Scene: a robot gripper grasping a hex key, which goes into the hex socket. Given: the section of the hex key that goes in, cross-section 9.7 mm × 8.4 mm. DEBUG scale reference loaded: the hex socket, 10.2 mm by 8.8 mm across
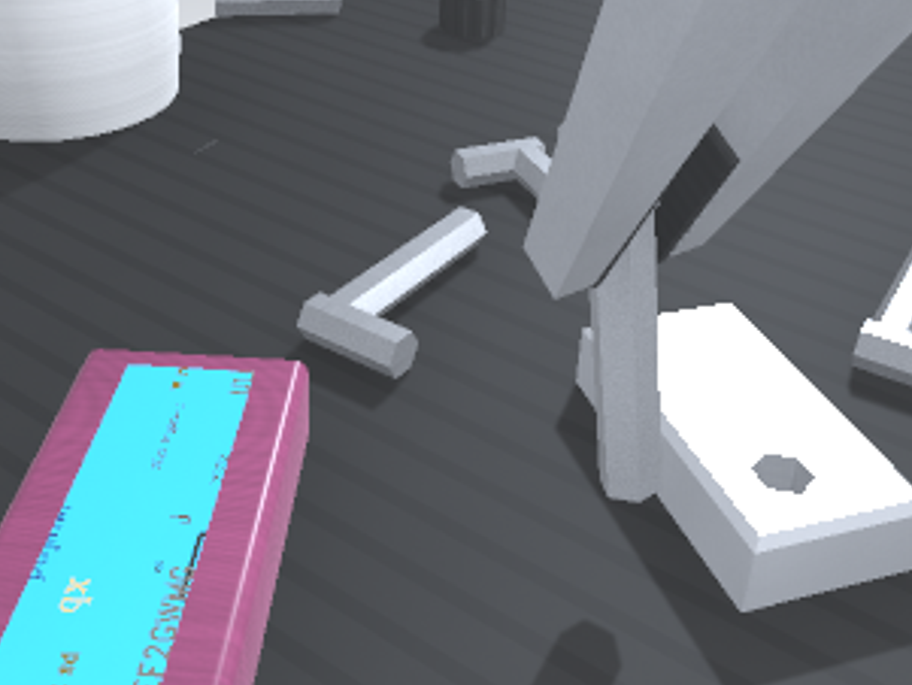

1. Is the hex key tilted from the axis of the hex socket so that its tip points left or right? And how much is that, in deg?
Right, 9 deg
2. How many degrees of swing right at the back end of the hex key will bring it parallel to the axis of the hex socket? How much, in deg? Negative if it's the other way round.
9
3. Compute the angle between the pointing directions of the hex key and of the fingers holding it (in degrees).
38 deg
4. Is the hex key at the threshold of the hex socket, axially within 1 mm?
Yes
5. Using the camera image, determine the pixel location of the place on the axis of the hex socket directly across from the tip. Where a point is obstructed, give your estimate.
[783, 468]
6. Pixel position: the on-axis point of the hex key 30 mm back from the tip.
[623, 311]
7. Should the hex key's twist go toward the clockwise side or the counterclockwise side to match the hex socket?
counterclockwise
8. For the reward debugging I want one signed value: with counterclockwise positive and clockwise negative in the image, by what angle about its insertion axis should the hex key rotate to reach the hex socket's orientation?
11°
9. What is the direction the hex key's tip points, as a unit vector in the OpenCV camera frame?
[0.10, 0.91, 0.40]
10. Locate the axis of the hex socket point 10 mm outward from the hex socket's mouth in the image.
[794, 422]
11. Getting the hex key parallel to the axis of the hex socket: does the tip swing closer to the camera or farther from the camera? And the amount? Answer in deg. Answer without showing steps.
Farther, 3 deg
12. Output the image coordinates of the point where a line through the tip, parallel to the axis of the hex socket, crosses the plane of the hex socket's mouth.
[630, 490]
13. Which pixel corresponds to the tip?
[630, 486]
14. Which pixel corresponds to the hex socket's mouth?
[782, 473]
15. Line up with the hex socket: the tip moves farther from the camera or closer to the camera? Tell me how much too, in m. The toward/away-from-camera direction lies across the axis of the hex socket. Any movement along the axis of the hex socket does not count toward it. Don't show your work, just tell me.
Farther, 0.0124 m
